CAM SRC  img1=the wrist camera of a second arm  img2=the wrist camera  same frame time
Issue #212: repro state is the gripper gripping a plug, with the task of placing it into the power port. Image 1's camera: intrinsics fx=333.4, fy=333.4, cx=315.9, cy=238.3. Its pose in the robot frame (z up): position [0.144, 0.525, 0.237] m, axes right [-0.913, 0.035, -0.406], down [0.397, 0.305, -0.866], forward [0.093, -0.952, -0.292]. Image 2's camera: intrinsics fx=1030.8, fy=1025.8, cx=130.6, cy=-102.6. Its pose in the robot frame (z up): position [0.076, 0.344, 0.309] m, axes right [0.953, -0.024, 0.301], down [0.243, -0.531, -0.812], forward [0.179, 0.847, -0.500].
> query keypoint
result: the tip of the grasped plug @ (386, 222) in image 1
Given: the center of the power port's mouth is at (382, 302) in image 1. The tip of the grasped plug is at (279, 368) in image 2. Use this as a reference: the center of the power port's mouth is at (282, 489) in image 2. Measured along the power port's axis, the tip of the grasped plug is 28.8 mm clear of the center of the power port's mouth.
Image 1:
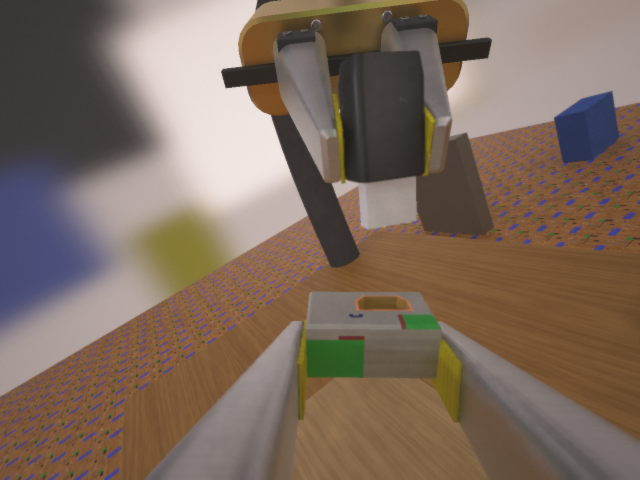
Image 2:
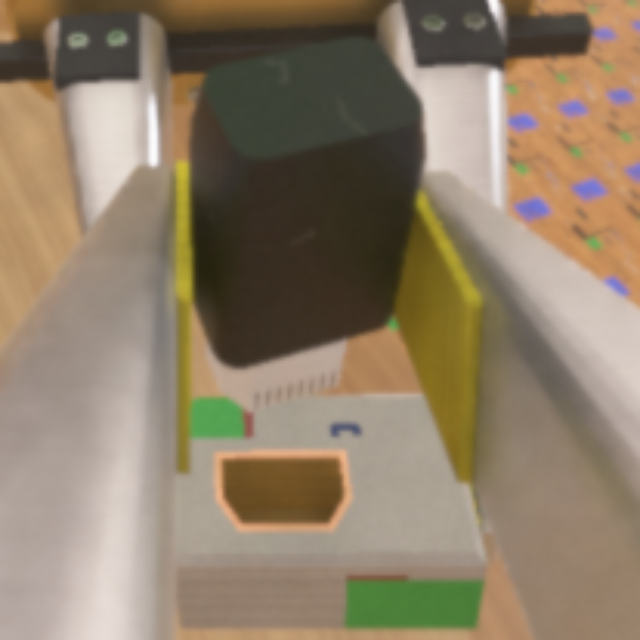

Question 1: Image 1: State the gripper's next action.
Tilt the plug's back end 5 degrees right, pivoting on its tip. Twist it 19 degrees clockwise, as seen from its back end. Then slide it straight in.
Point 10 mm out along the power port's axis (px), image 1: (383, 276)
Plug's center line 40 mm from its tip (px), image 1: (380, 88)
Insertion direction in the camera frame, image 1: [0.01, 0.95, 0.31]
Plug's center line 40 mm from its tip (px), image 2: (304, 149)
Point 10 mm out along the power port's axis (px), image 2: (281, 450)
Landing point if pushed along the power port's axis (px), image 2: (284, 489)
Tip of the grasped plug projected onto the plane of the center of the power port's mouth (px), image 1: (381, 302)
